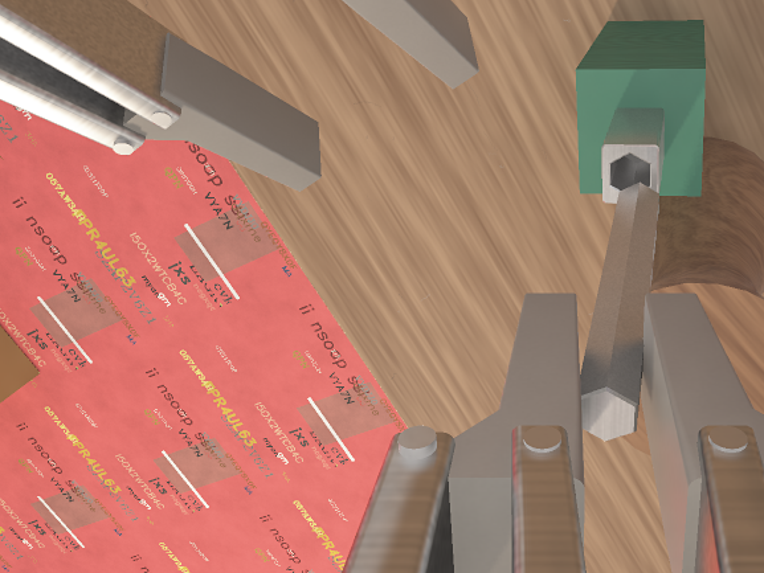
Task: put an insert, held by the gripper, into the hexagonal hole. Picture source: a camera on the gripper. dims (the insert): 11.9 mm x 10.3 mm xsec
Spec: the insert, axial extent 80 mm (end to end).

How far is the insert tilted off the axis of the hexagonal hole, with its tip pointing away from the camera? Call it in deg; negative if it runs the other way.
-4
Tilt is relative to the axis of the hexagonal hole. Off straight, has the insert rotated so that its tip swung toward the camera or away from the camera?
Toward the camera
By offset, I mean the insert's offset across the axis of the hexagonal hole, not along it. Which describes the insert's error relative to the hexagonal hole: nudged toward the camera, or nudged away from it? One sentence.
It's nudged away from the camera.
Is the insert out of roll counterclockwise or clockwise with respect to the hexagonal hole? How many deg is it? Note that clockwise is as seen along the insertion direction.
clockwise, 2°
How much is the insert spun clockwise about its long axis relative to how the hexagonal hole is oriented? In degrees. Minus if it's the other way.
2
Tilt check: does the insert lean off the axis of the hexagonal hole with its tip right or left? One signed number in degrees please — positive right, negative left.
-1
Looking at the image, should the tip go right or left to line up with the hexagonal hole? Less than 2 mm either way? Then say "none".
left
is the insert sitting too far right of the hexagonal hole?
yes
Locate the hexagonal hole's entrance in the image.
(630, 175)
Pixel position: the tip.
(638, 202)
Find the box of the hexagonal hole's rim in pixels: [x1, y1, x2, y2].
[610, 154, 650, 195]
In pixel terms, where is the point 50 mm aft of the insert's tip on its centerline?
(621, 312)
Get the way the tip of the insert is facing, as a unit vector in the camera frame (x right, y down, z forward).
[0.16, -0.46, 0.87]
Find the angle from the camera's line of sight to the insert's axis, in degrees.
27°
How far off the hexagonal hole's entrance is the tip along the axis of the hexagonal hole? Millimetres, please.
6.5 mm
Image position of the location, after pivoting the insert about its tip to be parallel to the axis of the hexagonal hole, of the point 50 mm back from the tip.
(621, 298)
